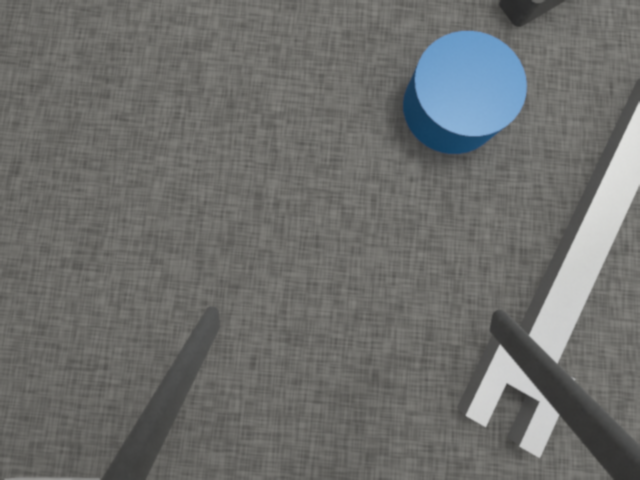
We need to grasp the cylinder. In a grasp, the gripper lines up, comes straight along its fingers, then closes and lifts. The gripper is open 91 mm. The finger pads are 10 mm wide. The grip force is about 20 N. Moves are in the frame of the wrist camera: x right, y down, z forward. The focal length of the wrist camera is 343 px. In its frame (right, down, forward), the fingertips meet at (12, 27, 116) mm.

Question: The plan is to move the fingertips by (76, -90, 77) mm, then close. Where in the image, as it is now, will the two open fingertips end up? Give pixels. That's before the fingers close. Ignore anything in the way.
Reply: (396, 126) and (557, 129)

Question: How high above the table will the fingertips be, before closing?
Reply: 15 mm

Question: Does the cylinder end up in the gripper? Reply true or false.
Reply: false

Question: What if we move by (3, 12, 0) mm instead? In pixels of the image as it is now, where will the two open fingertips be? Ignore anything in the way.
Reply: (228, 352) and (497, 355)

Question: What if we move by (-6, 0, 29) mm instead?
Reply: (224, 301) and (440, 303)
